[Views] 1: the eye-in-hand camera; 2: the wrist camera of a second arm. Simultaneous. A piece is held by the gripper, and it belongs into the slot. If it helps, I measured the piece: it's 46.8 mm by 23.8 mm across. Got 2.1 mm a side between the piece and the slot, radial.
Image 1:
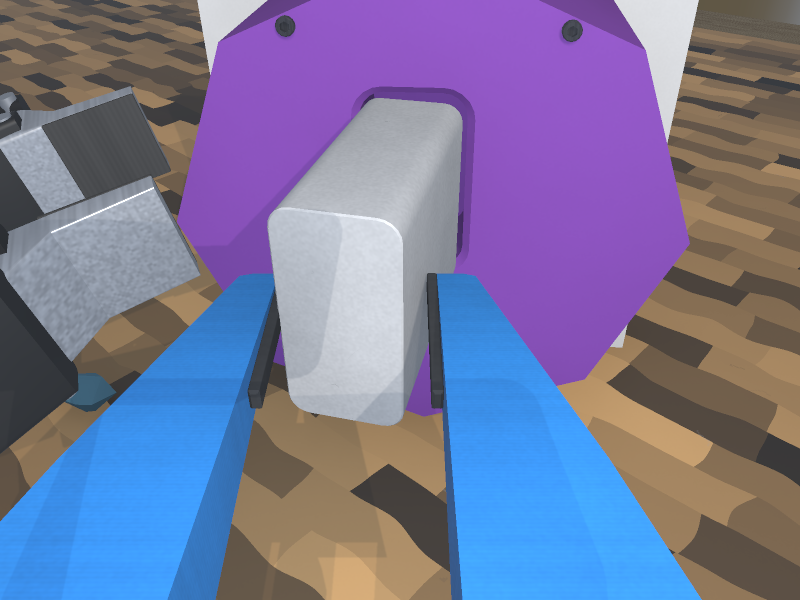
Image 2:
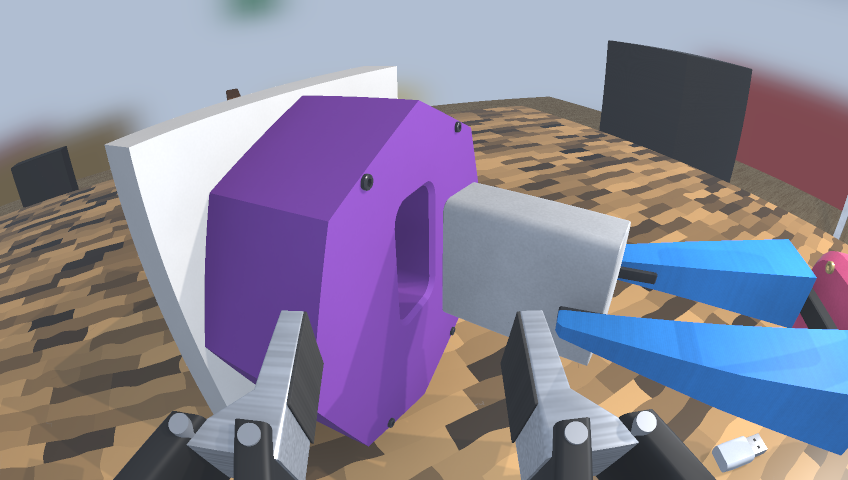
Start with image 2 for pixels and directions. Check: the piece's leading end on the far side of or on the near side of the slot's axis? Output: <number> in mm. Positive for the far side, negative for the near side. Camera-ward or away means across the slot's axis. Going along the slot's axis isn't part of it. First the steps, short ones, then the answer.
Image 2: leading end at x=459, y=248, slot at x=417, y=255
Image 1: leading end at x=411, y=193, slot at x=412, y=187
Let g be the gap along the axis, d the offset away from image 2's camera, and s the offset downward in image 2
s ≈ -6.2 mm
In image 2 it looks 14.1 mm out along the axis: 0.92 g + 0.39 d + 0.01 s = 14.1
In image 1 it looks 0.0 mm across the axis (right is positive): 0.92 d - 0.39 s = 0.0
Solving: g = 16.5 mm, d = -2.6 mm
Answer: -2.6
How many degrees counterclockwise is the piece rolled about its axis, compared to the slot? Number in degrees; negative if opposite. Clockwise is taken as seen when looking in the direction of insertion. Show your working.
Across its leading end, its midline runs from x=457, y=300 to x=461, y=189
Matched to the slot, that would run from x=458, y=299 to x=460, y=189
So it's rolled about 1° clockwise
Answer: -1
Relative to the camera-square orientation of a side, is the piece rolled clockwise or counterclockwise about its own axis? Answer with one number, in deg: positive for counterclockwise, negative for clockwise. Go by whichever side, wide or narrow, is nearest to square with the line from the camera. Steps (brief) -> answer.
Across its leading end, its midline runs from x=457, y=300 to x=461, y=189
Square to the camera, that would run from x=440, y=309 to x=478, y=188
So it's rolled about 34° counterclockwise
Answer: 34
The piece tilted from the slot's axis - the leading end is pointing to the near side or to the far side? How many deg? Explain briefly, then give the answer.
If it were straight, the piece would be seen about 72° from end-on
It's seen about 65° from end-on
Its rear end leans 72 - 65 = 7° to the near side, so its leading end points to the far side
Answer: 7° to the far side
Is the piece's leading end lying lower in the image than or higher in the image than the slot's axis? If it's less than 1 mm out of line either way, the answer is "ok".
higher
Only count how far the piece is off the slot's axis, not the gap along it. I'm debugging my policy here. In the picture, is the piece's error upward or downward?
Upward
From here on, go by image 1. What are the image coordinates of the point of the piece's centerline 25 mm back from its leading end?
x=384, y=242
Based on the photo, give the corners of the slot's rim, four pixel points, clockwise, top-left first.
x=357, y=93, x=468, y=96, x=461, y=268, x=366, y=263
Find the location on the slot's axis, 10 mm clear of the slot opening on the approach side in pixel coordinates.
x=409, y=204
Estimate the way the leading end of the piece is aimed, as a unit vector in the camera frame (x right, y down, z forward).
[0.24, -0.55, 0.80]
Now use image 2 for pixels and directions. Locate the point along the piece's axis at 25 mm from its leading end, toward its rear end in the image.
x=522, y=268
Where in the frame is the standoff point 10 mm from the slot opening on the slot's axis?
x=441, y=261
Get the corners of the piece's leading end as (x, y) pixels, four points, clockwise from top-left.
x=442, y=201, x=477, y=179, x=472, y=285, x=441, y=316
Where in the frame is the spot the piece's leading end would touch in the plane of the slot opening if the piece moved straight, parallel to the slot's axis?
x=418, y=239
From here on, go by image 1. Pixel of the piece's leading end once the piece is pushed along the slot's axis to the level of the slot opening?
x=417, y=164
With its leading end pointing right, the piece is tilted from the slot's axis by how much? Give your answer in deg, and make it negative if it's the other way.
8
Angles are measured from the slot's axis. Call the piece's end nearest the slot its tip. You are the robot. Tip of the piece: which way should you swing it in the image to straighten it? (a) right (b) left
b
